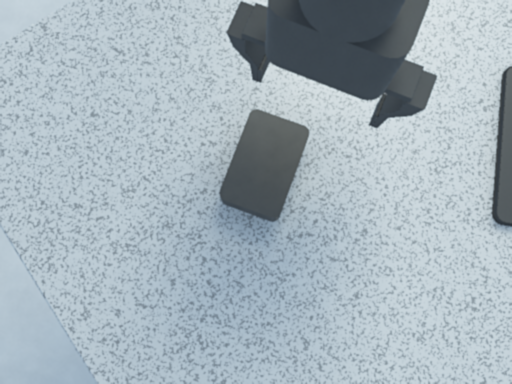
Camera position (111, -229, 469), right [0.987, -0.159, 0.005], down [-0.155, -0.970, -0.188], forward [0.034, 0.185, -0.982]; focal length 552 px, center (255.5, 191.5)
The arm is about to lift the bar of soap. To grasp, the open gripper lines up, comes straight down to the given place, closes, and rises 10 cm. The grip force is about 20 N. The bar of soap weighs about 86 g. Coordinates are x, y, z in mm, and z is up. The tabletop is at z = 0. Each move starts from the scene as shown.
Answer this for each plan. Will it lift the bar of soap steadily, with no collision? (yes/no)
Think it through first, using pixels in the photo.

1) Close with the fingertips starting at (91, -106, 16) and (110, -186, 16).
Open fingertips: (207, 154) and (244, 245)
Their height above the table: 16 mm
Way in: clear.
The fingers overlap it by 9 mm from their tips.
They meet a corner or a slope.
That's too steep for friction to hold.
Answer: no

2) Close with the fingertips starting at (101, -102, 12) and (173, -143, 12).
Open fingertips: (218, 150) and (310, 183)
Their height above the table: 12 mm
Way in: clear.
The fingers overlap it by 12 mm from their tips.
Width at the pads: 53 mm
Once gripped, the pads press on it head-on.
Weight: about 86 g
Center of mass: (264, 165), 1 mm horizontally from the middle of where it's gripped
The pads can hold that.
Answer: yes

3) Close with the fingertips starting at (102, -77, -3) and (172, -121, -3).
Open fingertips: (217, 127) and (303, 163)
Their height above the table: -3 mm
Way in: a finger hits the table at (218, 117).
Answer: no

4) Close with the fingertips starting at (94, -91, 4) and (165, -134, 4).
Open fingertips: (209, 141) and (298, 176)
Their height above the table: 4 mm
Way in: clear.
The fingers overlap it by 21 mm from their tips.
Width at the pads: 53 mm
Once gripped, the pads press on it head-on.
Weight: about 86 g
Center of mass: (264, 165), 4 mm horizontally from the middle of where it's gripped
The pads can hold that.
Answer: yes

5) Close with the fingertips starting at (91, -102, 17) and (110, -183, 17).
Open fingertips: (206, 150) and (243, 241)
Their height above the table: 17 mm
Way in: clear.
The fingers overlap it by 7 mm from their tips.
They meet a corner or a slope.
That's too steep for friction to hold.
Answer: no

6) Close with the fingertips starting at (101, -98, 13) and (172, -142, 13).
Open fingertips: (218, 145) and (308, 181)
Their height above the table: 13 mm
Way in: clear.
The fingers overlap it by 11 mm from their tips.
Width at the pads: 53 mm
Once gripped, the pads press on it head-on.
Weight: about 86 g
Center of mass: (264, 165), 1 mm horizontally from the middle of where it's gripped
The pads can hold that.
Answer: yes

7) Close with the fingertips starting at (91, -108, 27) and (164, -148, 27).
Open fingertips: (207, 154) and (302, 186)
Their height above the table: 27 mm
Way in: clear.
Between the pads: nothing. They close 2 mm short of it.
Answer: no

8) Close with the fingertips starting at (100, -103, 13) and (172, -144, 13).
Open fingertips: (217, 151) and (309, 184)
Their height above the table: 13 mm
Way in: clear.
The fingers overlap it by 11 mm from their tips.
Width at the pads: 53 mm
Once gripped, the pads press on it head-on.
Weight: about 86 g
Center of mass: (264, 165), 2 mm horizontally from the middle of where it's gripped
The pads can hold that.
Answer: yes
